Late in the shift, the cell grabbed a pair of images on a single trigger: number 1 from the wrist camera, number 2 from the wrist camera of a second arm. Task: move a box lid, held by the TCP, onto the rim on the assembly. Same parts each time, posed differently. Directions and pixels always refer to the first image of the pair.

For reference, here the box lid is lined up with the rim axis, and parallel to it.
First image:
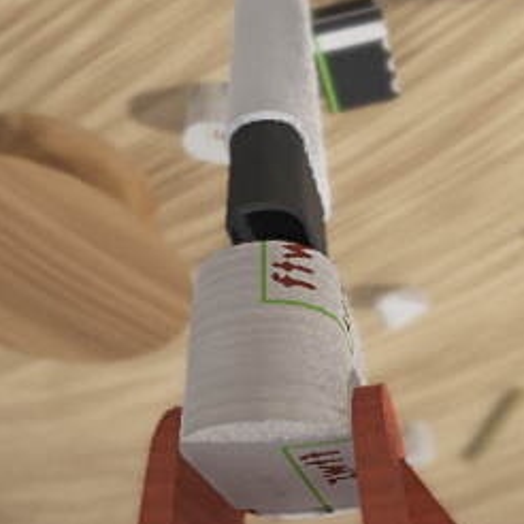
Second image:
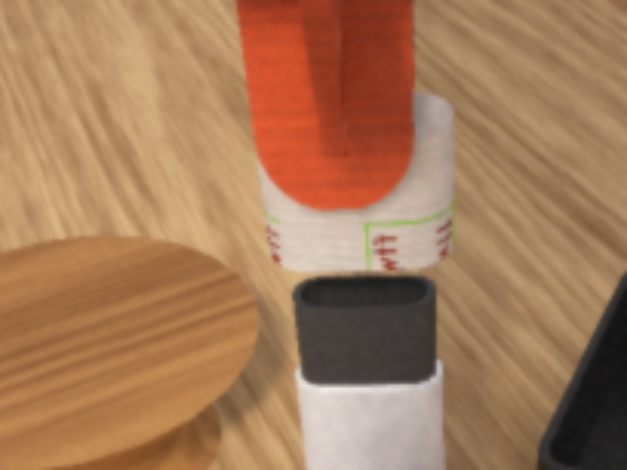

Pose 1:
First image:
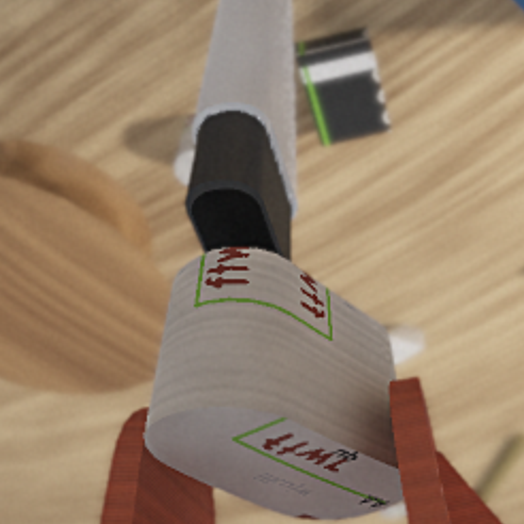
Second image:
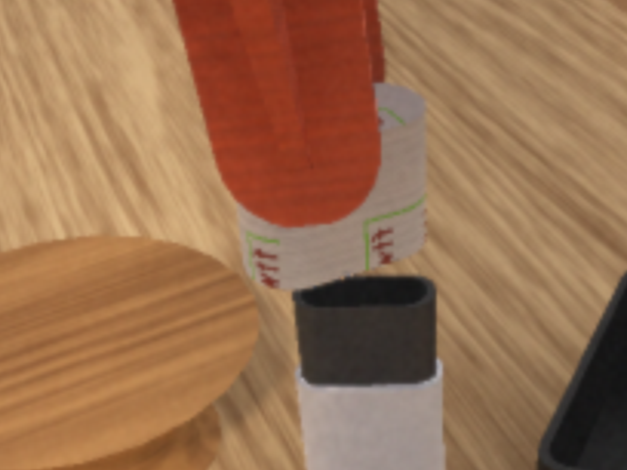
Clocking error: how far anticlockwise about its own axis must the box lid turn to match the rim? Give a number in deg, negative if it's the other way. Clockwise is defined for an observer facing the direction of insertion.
-29

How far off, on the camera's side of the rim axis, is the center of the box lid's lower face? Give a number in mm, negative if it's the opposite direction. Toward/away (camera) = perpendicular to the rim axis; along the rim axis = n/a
-1.9

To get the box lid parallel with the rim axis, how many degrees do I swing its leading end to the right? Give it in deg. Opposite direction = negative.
0
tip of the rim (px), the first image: [240, 247]

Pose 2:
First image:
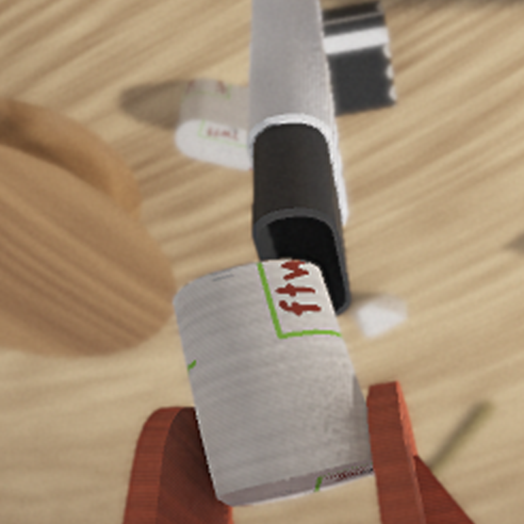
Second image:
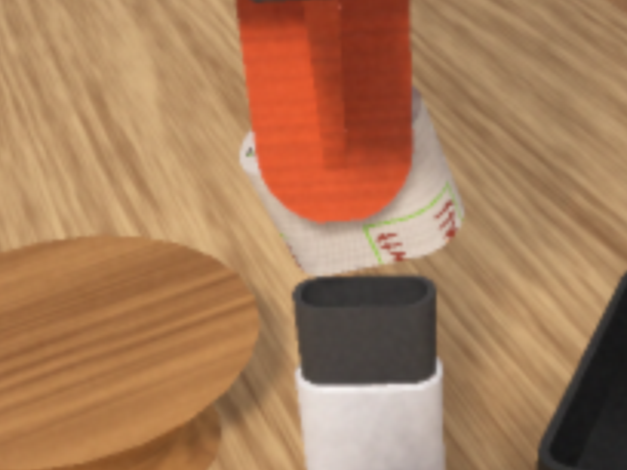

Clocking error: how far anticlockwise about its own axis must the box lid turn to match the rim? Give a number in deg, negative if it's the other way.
6

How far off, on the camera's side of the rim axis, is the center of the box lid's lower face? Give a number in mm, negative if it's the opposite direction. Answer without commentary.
1.5

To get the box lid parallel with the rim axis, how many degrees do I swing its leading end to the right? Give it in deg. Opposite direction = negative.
13
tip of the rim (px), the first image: [304, 271]

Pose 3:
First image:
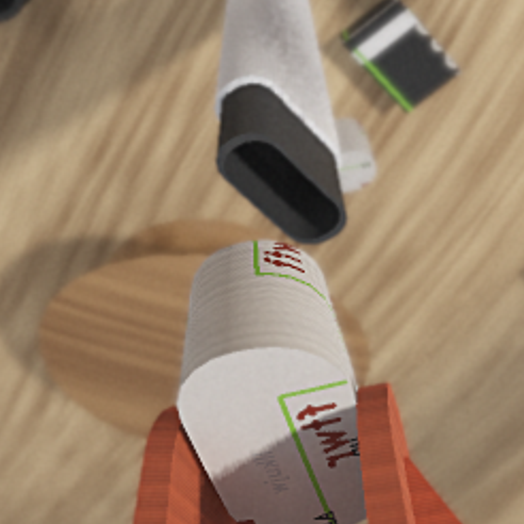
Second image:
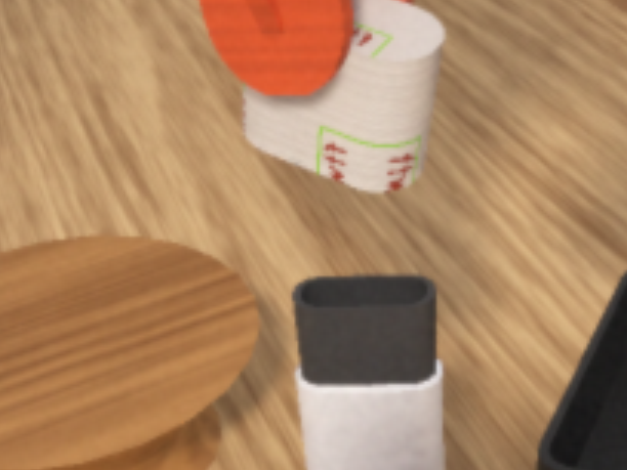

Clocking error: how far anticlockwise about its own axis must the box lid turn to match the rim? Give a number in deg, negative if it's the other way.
25

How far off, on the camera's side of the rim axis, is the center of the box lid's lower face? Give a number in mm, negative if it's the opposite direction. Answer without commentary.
-6.0

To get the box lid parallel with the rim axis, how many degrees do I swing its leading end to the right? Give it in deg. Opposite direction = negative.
2
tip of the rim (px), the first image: [283, 192]

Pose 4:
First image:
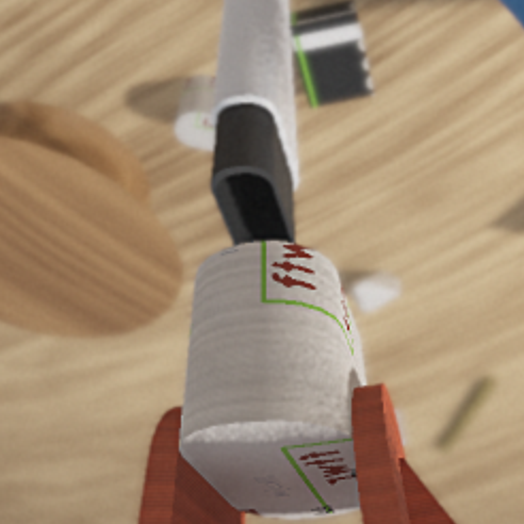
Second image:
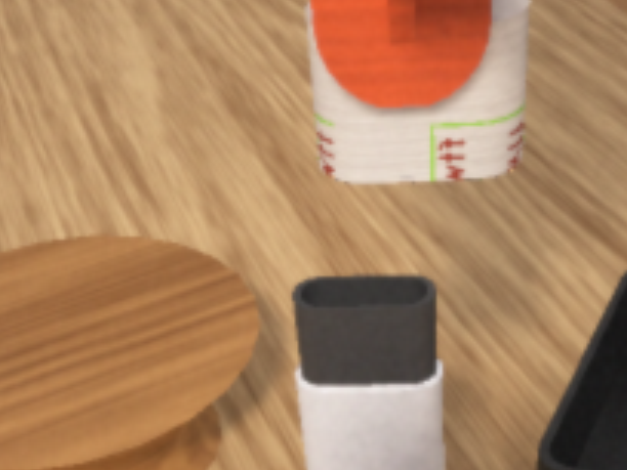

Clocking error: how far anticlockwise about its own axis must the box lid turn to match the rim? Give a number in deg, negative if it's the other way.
-1

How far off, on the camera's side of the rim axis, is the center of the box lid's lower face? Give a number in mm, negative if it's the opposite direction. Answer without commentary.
10.3

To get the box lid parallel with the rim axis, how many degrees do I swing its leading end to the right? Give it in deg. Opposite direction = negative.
0
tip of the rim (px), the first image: [254, 219]
